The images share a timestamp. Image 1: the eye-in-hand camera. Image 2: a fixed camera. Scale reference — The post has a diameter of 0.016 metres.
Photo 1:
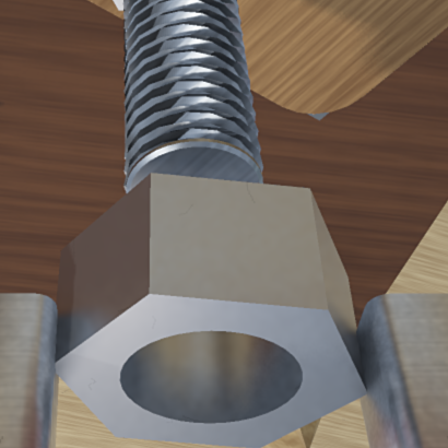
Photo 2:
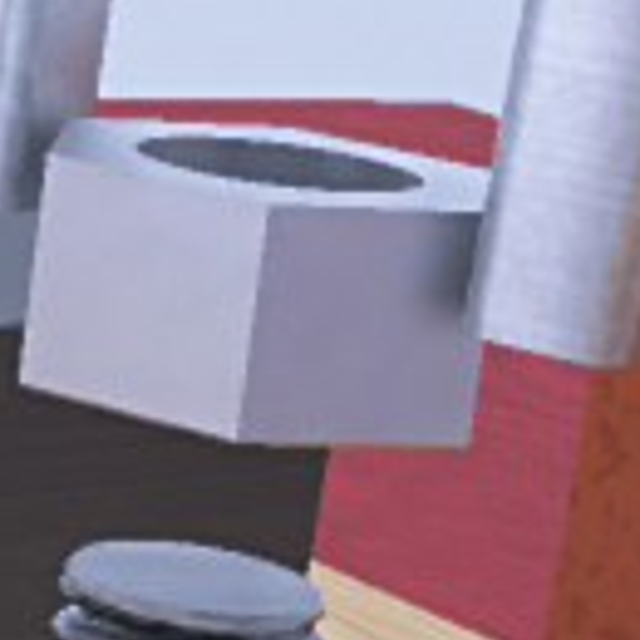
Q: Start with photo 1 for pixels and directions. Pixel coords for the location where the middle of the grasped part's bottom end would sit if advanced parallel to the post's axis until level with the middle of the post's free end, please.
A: (198, 180)
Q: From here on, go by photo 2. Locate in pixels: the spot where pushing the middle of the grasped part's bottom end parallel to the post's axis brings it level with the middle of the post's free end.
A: (217, 573)
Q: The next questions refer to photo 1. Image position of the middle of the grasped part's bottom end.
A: (205, 261)
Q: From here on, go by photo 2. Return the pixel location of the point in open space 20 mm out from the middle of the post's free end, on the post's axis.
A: (252, 246)
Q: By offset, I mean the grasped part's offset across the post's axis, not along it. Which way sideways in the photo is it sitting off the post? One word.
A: right
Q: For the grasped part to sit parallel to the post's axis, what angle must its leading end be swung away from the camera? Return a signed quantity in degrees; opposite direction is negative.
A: 1
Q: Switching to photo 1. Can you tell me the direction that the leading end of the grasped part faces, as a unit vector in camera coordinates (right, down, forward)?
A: [0.03, -0.73, 0.68]
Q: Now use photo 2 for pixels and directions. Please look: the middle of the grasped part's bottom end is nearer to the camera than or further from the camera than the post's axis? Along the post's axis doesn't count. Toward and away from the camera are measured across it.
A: Further
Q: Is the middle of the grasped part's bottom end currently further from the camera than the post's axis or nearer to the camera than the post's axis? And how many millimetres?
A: Further, 1.6 mm
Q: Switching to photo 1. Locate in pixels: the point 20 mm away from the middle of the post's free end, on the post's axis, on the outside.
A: (206, 347)
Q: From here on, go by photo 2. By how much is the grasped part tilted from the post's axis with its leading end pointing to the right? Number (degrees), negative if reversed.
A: 2
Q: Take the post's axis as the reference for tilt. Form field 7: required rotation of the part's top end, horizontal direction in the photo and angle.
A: Right, 2°
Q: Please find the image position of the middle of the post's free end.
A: (197, 577)
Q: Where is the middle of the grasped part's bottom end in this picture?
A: (247, 392)
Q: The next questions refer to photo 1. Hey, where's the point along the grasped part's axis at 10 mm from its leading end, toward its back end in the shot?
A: (209, 346)
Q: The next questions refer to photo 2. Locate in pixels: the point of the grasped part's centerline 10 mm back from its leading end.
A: (270, 224)
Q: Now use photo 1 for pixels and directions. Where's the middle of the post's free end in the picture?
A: (194, 191)
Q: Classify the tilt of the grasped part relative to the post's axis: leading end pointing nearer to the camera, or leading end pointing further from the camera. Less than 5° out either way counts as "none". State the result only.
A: none
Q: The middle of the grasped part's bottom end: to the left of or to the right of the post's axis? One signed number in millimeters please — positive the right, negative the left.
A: 0.6
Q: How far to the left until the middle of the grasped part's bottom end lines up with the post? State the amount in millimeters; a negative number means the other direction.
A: 0.6
